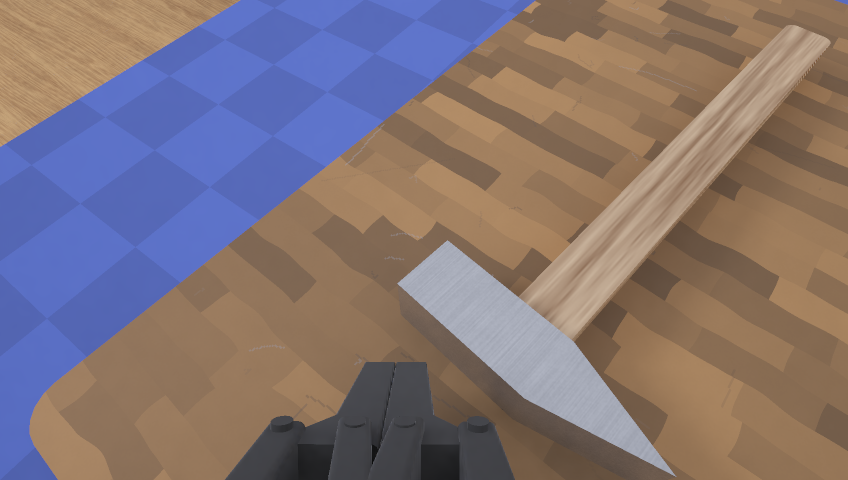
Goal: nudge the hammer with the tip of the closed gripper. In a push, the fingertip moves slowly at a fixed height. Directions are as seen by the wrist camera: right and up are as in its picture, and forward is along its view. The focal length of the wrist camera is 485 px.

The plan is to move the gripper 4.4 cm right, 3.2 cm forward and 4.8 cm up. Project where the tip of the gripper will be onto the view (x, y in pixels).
(519, 234)

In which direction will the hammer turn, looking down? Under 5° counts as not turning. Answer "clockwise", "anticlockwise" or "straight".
clockwise
